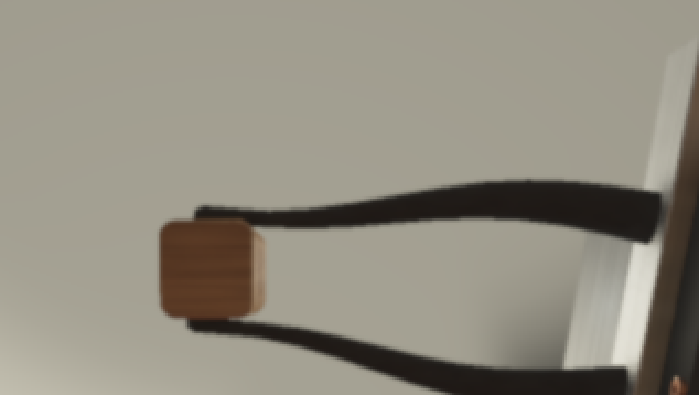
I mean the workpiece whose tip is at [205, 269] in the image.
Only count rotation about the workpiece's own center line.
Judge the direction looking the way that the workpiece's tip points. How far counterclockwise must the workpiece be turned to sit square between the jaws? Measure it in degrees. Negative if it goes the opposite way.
+5
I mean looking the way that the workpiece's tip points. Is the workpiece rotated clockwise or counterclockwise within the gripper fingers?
Clockwise
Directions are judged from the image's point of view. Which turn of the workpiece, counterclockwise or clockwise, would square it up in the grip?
Clockwise
